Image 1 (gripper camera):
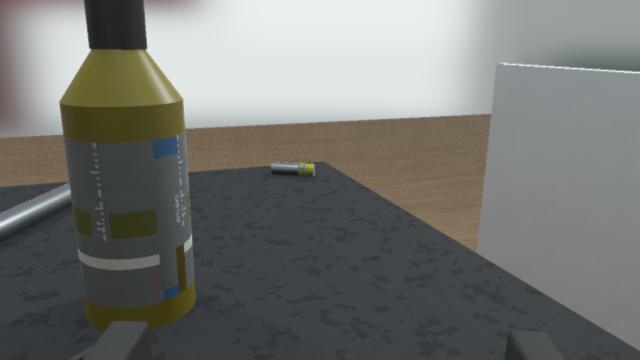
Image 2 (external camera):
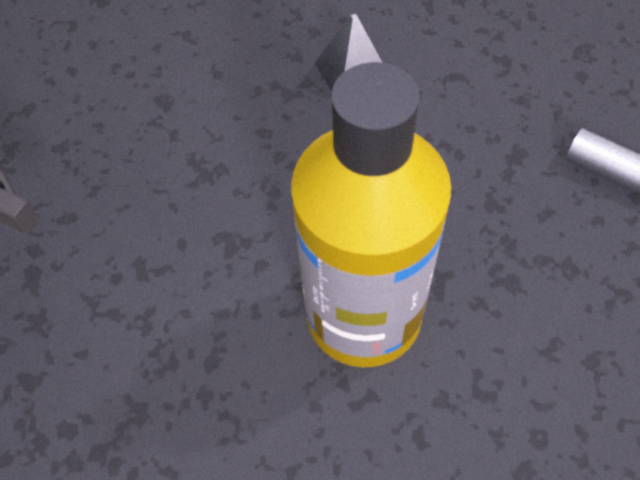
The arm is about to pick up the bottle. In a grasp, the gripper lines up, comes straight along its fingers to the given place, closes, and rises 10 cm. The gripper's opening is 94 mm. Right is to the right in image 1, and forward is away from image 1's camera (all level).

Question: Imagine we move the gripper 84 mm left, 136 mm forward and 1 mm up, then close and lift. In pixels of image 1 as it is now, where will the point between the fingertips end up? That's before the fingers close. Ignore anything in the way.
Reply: (165, 195)

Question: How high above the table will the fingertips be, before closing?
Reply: 71 mm

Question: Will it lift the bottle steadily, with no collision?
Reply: No.
